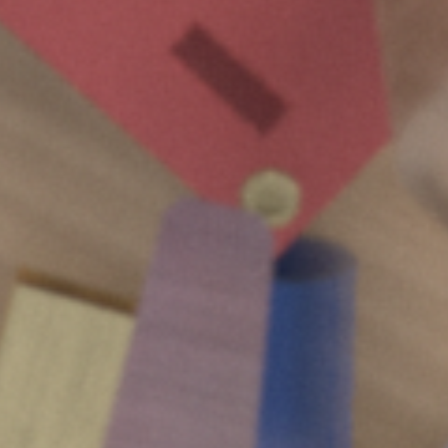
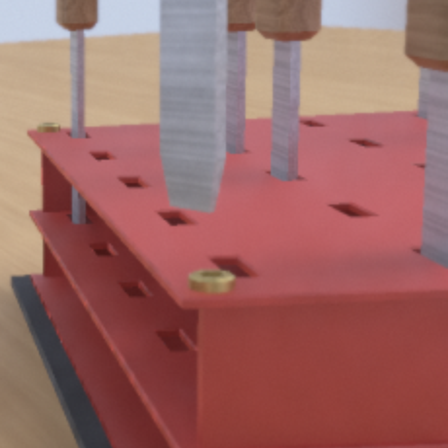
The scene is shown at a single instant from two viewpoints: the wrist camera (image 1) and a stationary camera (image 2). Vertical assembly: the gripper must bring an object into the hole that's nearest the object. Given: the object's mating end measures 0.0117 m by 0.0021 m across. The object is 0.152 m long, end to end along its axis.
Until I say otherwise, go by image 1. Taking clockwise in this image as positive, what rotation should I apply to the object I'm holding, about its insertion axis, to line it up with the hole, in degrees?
+29°
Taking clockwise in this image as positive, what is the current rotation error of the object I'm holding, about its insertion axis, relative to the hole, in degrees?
-29°
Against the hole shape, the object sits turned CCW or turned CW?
CCW
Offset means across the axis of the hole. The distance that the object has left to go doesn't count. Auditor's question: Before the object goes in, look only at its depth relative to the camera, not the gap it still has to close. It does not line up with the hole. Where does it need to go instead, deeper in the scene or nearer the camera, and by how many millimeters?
Nearer the camera, 11.0 mm
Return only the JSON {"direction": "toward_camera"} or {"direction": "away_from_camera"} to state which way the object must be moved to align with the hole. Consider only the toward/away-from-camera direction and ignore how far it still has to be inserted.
{"direction": "toward_camera"}
